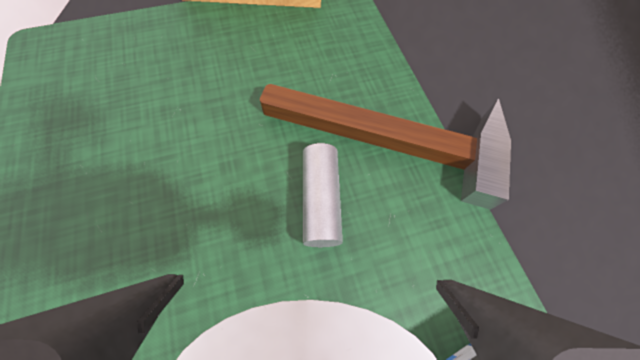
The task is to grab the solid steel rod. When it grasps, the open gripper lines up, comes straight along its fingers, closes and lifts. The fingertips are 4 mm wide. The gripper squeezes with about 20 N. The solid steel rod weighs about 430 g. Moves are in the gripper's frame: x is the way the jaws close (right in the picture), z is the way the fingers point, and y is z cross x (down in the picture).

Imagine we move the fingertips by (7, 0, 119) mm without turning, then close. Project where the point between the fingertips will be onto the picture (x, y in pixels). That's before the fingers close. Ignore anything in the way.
(321, 202)

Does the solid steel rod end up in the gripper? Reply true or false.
true
